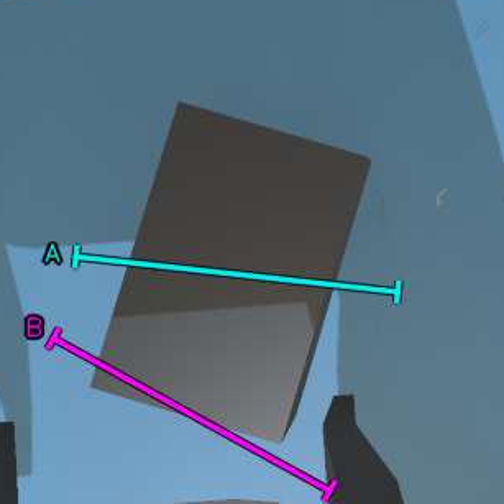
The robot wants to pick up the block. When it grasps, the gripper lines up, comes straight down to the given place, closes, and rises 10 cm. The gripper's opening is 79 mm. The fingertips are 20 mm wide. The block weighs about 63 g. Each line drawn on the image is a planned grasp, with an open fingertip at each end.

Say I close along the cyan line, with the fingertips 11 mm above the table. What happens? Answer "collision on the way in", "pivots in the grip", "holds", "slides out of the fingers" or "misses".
holds
